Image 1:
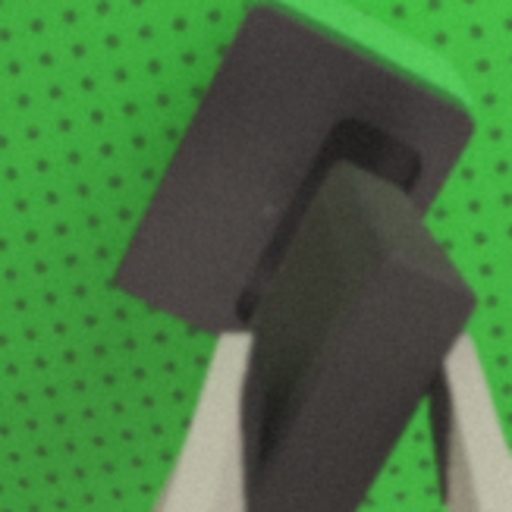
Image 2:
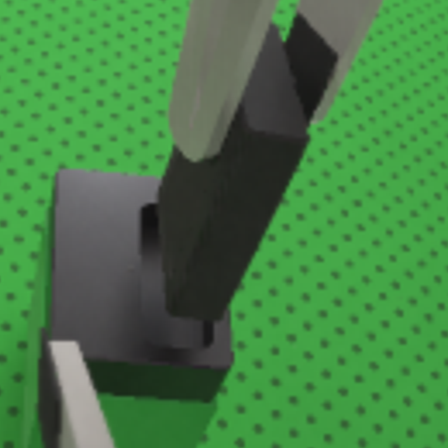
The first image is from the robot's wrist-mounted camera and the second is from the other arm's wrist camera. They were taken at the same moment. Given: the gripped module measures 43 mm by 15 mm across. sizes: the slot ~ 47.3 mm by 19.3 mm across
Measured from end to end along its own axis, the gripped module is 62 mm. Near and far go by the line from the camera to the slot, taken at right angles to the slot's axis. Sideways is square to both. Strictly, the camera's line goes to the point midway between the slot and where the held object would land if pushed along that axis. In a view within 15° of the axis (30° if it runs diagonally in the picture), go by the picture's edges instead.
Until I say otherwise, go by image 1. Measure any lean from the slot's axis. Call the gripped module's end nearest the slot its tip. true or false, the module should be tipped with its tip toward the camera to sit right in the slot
true

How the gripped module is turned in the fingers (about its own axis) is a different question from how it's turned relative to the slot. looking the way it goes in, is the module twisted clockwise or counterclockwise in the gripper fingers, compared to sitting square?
clockwise

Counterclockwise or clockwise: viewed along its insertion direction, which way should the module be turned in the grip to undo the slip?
It should be turned counterclockwise in the grip.

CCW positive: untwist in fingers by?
+28.0°

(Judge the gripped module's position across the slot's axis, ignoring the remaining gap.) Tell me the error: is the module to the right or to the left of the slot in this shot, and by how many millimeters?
To the left, 1 millimeter

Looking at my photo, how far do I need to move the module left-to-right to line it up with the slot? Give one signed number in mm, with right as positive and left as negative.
+1 mm

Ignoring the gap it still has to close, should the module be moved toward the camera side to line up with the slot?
Yes

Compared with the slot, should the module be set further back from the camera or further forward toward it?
Further forward

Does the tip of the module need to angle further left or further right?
Further right

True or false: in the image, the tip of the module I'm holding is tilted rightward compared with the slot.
False

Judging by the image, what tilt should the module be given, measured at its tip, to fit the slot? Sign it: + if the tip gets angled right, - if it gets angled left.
5.8°
